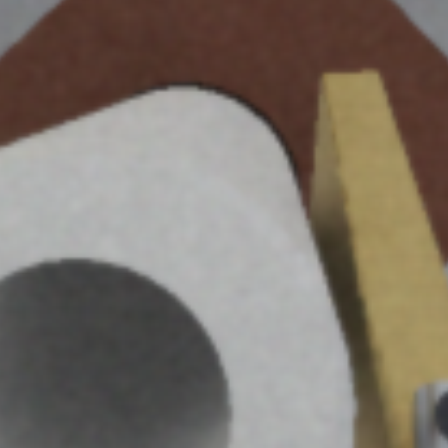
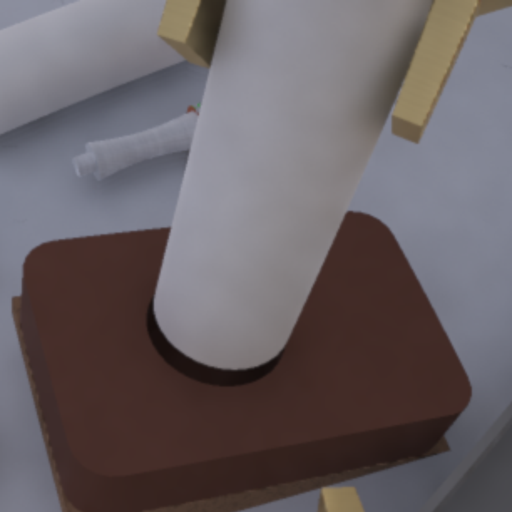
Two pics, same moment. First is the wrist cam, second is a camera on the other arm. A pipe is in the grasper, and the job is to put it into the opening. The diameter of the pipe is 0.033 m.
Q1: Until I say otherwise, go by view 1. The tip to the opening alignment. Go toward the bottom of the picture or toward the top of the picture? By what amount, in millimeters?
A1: 0 mm
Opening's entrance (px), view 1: [185, 196]
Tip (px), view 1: [182, 201]
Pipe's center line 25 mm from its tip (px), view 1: [171, 222]
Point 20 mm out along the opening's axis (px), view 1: [178, 211]
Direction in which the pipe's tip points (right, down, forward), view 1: [0.11, 0.03, 0.99]
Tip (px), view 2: [223, 311]
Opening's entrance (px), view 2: [217, 326]
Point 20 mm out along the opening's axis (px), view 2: [235, 273]
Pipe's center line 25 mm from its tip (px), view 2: [248, 240]
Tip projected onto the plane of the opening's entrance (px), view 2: [218, 326]
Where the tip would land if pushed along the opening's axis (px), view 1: [184, 197]
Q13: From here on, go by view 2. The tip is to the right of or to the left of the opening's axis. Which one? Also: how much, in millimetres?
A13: 0 mm
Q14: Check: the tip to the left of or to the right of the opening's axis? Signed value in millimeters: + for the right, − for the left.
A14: 0
